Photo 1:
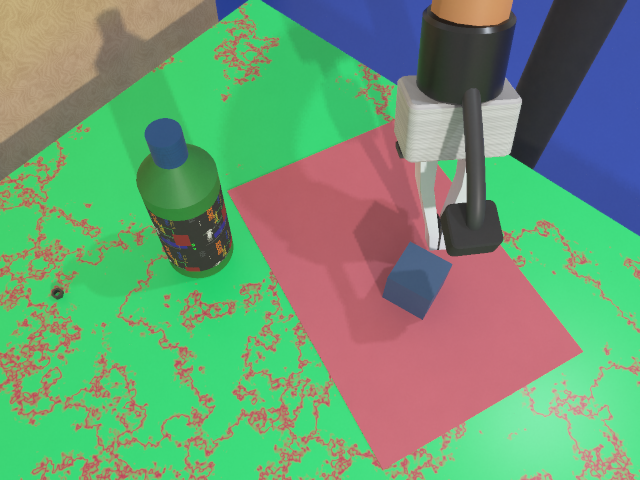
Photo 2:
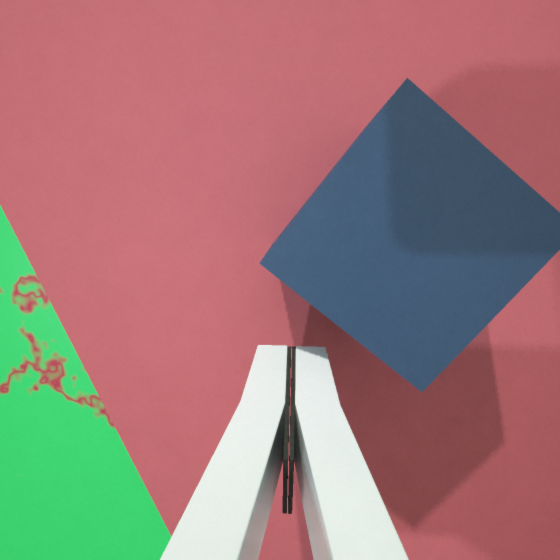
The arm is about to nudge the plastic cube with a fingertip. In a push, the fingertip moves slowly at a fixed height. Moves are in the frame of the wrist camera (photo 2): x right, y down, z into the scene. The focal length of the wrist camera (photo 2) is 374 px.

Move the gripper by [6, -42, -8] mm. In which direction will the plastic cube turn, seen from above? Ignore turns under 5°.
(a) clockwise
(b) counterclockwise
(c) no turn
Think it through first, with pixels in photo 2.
The push goes from [290, 372] to [315, 206].
In photo 2, it goes mostly up.
The center of mass is at [388, 238]. Projected to the push's height, it's at [394, 240].
The push's line passes left of the center of mass.
Pushing up, left of the center of mass, turns it clockwise.
Answer: a
